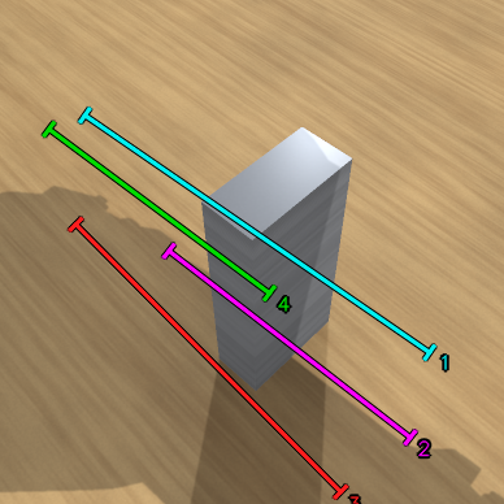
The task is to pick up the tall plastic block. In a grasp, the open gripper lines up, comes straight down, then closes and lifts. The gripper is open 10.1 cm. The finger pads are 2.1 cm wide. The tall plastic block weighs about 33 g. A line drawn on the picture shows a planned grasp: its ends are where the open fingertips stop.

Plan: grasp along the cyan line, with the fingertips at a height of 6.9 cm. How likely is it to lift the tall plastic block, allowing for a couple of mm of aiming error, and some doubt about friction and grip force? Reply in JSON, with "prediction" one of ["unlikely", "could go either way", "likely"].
{"prediction": "likely"}
